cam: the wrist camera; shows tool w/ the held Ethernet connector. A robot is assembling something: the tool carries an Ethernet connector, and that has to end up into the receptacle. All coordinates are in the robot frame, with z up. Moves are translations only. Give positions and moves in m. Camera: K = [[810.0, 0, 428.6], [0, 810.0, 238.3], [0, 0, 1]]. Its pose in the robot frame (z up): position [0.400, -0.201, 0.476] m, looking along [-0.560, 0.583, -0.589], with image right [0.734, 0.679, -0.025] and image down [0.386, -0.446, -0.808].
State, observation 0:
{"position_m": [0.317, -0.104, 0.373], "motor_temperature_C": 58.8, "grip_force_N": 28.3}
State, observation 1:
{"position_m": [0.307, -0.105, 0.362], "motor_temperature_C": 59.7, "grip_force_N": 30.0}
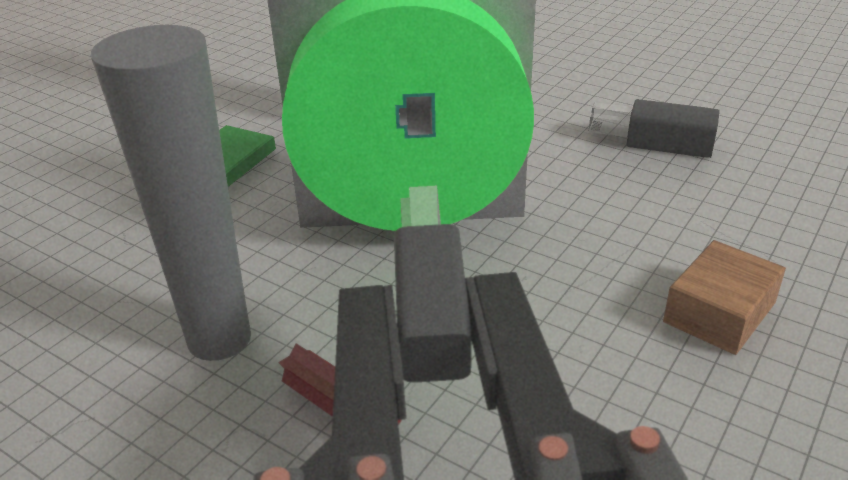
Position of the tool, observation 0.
[0.317, -0.104, 0.373]
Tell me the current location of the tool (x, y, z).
[0.307, -0.105, 0.362]
